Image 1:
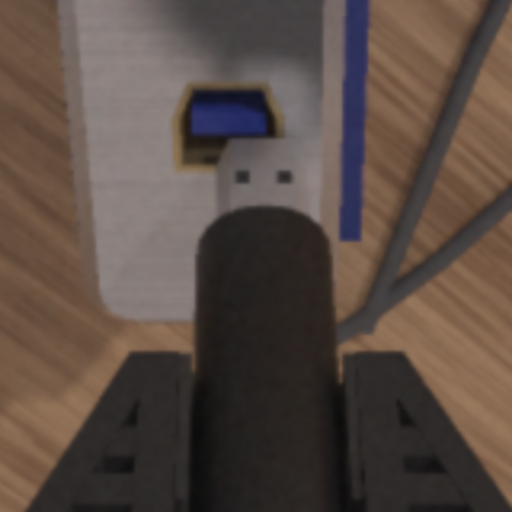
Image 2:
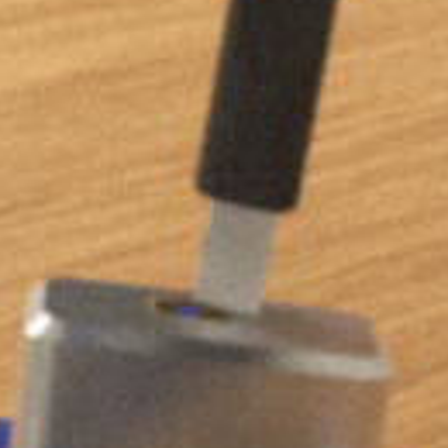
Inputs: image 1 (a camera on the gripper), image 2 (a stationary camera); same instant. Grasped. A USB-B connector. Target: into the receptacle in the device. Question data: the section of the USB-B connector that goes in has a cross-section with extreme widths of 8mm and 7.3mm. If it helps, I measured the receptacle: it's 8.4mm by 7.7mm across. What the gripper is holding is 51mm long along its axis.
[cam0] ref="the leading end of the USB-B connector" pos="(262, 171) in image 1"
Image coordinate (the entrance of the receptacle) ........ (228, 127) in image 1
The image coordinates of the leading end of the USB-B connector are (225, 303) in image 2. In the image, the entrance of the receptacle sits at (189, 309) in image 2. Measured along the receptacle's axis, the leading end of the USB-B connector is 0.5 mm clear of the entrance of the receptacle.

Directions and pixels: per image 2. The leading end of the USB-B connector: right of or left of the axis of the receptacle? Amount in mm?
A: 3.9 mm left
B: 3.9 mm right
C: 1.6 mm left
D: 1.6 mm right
B

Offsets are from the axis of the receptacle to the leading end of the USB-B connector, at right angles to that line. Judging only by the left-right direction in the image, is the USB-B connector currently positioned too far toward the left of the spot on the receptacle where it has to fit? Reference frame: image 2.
No

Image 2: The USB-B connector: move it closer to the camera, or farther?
Closer

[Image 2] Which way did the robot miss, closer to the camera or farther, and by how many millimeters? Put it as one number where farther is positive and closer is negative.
+3.1 mm

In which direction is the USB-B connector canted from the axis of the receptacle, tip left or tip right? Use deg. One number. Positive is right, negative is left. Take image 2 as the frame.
-3

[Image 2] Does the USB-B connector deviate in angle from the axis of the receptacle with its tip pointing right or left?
Left

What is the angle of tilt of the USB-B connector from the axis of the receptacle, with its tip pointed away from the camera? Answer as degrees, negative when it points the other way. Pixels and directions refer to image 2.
-2
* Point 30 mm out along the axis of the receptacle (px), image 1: (213, 348)
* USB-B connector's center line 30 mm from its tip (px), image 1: (266, 412)
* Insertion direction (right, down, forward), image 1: [0.03, -0.65, 0.76]
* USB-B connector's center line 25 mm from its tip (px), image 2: (267, 85)
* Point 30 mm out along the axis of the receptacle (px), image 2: (223, 43)
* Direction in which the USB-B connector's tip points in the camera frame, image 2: [-0.21, 0.94, 0.27]
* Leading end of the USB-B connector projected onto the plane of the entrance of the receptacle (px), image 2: (224, 307)
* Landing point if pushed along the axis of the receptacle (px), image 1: (262, 168)

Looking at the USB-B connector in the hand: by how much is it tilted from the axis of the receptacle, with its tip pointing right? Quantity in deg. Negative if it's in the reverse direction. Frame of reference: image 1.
-2

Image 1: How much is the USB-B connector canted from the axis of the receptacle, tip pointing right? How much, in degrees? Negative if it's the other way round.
-2
